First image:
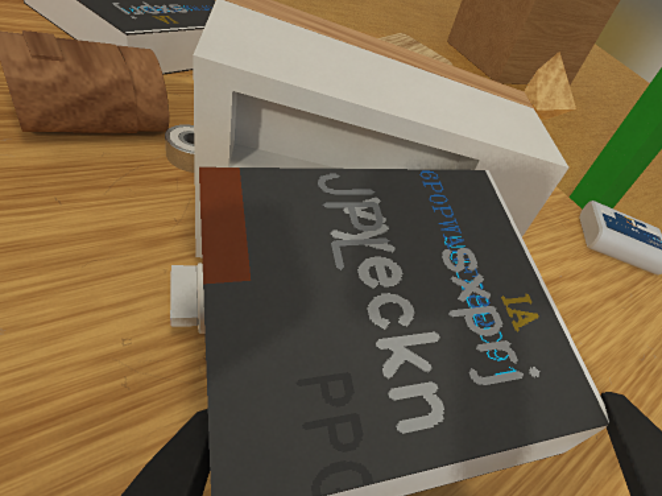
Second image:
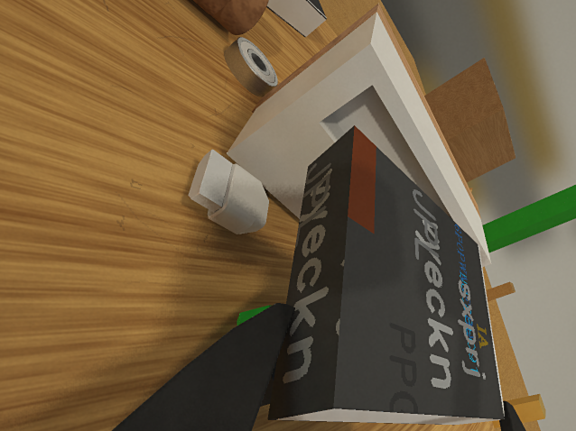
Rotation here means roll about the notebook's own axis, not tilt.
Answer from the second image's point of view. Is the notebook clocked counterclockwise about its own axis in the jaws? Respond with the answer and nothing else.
no
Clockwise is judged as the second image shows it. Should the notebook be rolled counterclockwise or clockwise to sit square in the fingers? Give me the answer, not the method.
counterclockwise
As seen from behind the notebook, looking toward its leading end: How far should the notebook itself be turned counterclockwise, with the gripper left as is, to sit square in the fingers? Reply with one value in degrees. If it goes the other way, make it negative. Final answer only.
13
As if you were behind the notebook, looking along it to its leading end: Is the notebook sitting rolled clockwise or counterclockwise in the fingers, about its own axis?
clockwise
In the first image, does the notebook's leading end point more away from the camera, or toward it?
away
